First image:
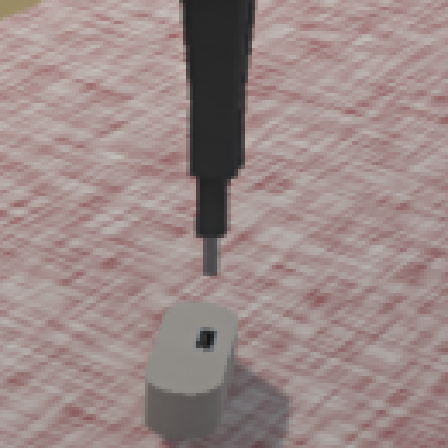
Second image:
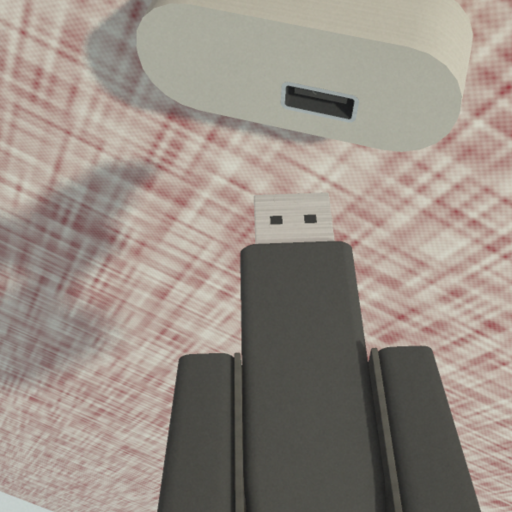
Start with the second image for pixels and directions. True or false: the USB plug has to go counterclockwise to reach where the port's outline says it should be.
False.
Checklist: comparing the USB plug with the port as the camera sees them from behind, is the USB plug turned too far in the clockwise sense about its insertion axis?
No
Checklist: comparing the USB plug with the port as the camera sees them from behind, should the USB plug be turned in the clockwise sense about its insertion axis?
Yes
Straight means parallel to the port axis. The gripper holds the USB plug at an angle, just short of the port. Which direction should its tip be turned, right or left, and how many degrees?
Right, 16 degrees
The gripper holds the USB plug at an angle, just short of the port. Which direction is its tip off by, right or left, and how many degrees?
Left, 16 degrees
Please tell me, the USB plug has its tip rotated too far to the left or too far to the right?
Too far to the left.
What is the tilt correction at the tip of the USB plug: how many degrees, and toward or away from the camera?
8° toward the camera
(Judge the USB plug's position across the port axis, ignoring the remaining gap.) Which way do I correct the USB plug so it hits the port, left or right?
left
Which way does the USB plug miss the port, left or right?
right
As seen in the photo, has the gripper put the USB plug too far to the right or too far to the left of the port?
It has put it too far to the right.
